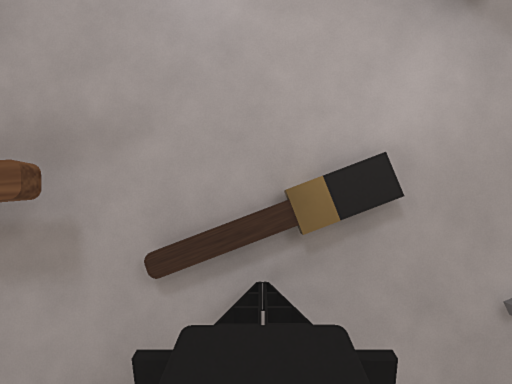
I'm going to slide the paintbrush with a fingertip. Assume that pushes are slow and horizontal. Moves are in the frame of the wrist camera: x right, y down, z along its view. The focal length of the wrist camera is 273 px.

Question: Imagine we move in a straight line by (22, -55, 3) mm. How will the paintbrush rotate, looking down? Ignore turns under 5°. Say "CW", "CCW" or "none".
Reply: none

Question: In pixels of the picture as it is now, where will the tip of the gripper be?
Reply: (294, 202)

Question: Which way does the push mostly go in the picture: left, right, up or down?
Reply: up
